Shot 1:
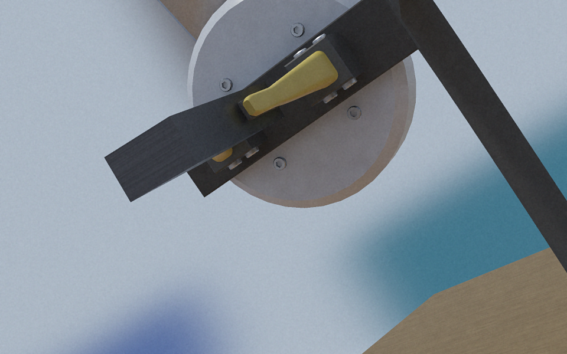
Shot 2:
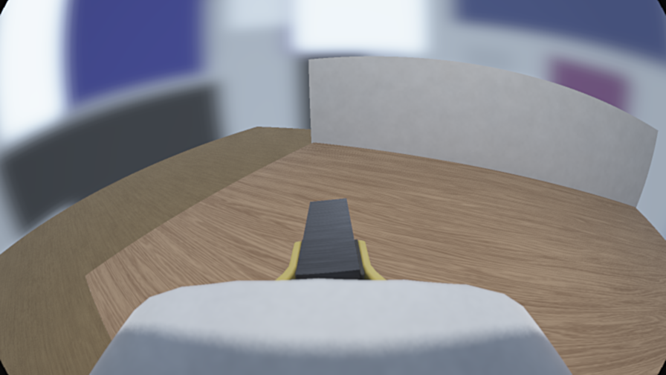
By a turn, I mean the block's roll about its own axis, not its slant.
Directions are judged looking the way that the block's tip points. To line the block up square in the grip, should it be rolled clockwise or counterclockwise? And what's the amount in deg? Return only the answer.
Clockwise, 5°
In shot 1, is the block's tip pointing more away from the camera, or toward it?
Toward
